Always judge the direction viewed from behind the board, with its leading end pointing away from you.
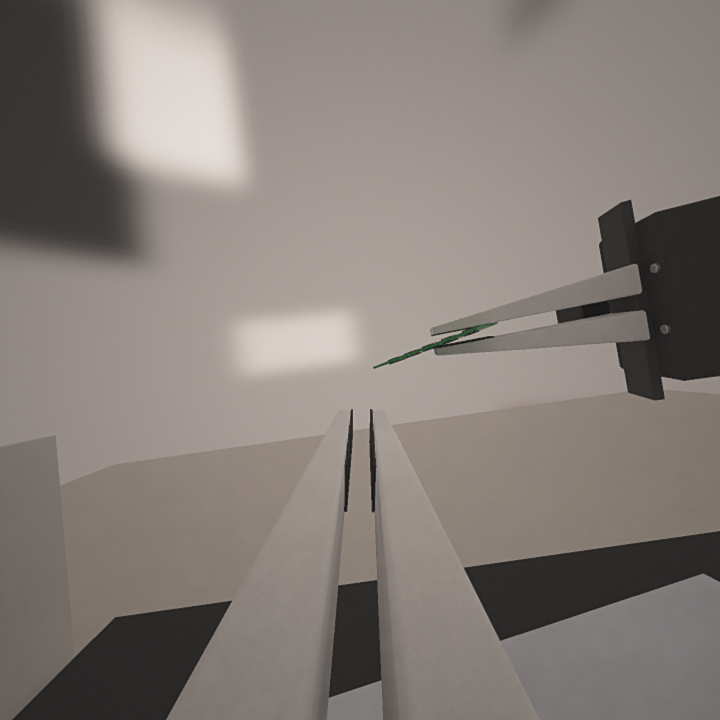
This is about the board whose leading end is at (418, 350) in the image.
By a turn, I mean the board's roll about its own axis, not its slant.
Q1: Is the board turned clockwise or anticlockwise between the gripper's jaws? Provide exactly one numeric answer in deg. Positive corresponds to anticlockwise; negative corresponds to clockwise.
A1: -11
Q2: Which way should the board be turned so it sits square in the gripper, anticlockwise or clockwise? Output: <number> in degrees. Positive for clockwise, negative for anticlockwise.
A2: -11
